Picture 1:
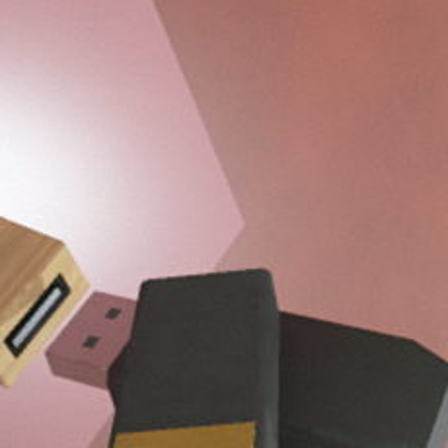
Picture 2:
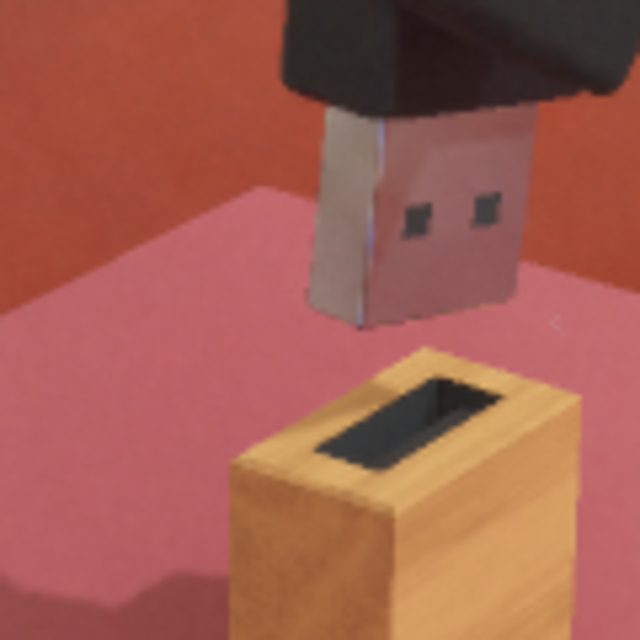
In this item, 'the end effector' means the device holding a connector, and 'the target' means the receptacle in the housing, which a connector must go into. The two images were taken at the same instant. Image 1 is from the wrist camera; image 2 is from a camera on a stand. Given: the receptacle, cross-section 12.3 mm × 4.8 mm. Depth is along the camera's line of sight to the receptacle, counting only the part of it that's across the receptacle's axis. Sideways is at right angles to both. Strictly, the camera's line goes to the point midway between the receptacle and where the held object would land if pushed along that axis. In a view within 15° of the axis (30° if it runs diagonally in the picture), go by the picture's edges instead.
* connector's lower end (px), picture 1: [73, 331]
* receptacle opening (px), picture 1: [38, 315]
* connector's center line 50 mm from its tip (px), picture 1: [412, 418]
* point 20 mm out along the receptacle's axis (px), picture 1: [141, 364]
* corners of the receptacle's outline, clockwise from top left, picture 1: [60, 271], [72, 291], [16, 360], [2, 340]
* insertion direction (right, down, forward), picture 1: [-0.83, -0.14, 0.54]
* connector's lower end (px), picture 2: [411, 305]
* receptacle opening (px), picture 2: [409, 422]
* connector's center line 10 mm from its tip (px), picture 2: [431, 127]
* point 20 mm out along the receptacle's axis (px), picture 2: [417, 82]
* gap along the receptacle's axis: 7 mm
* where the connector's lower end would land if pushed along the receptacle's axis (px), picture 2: [408, 422]
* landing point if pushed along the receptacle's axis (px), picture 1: [38, 314]
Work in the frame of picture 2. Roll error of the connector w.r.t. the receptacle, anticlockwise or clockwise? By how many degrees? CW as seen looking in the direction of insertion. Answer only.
clockwise, 11 deg
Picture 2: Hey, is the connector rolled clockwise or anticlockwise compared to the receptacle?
clockwise
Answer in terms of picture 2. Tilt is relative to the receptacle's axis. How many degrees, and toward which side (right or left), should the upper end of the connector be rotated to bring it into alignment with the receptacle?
5° to the left
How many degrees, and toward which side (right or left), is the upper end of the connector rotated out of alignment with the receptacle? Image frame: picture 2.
5° to the right
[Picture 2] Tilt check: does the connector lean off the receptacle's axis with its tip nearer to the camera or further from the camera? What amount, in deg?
nearer, 7 deg
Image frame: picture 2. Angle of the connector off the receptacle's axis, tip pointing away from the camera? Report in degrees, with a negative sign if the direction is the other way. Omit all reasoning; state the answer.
-7
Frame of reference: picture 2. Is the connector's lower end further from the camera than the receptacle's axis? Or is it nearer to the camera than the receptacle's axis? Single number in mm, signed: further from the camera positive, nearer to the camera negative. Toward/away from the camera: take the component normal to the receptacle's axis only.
0
